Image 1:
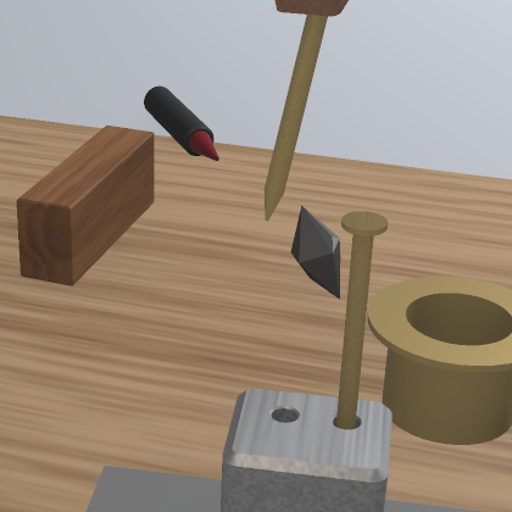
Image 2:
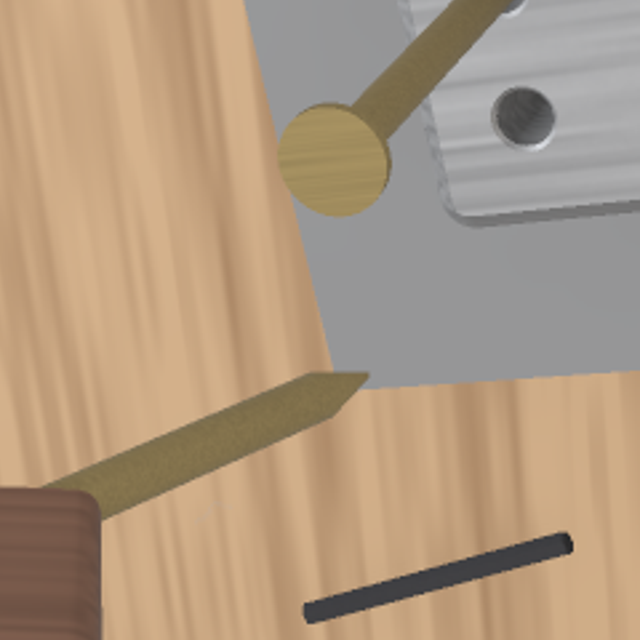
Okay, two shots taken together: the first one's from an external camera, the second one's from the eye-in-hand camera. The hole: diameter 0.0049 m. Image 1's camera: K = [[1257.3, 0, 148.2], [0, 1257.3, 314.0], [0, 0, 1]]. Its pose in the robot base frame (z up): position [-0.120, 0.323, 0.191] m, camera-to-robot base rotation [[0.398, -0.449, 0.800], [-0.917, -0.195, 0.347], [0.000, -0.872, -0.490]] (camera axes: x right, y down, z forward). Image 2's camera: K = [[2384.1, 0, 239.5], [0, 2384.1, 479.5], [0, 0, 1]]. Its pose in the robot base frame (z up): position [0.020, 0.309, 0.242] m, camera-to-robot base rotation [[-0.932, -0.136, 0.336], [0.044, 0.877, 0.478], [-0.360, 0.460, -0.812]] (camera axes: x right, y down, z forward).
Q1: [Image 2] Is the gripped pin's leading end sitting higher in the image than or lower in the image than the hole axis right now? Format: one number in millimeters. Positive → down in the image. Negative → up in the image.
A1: 5.7

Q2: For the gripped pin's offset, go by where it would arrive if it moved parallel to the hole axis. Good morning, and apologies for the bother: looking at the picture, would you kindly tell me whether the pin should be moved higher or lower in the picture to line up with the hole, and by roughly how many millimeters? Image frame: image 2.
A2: Higher, by 5.7 mm

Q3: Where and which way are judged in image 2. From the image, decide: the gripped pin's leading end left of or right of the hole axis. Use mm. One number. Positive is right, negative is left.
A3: -0.8

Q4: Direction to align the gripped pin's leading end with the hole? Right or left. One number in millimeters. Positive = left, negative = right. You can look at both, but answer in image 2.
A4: -0.8

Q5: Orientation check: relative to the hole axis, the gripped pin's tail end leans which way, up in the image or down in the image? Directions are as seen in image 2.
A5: up

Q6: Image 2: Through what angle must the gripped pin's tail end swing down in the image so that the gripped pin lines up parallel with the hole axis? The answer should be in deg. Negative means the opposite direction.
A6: 4.2

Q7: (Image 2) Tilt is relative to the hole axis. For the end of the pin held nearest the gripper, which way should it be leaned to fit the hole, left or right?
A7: right

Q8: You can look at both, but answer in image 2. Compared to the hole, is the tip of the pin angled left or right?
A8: Right.
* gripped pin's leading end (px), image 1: (266, 220)
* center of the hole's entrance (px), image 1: (284, 414)
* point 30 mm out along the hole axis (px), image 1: (293, 269)
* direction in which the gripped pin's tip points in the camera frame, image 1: [-0.22, 0.95, 0.21]
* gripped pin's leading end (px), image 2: (367, 374)
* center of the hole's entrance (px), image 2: (524, 119)
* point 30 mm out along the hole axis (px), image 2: (414, 259)
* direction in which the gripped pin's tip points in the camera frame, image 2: [0.66, -0.30, 0.68]
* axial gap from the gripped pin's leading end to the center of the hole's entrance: 37.9 mm
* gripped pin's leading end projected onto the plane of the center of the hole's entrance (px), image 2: (510, 182)
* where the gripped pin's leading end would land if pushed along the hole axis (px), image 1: (257, 404)

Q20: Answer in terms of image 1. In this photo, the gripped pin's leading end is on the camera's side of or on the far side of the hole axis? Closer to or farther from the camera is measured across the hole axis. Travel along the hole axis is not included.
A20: far side

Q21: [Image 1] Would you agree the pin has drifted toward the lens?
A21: No
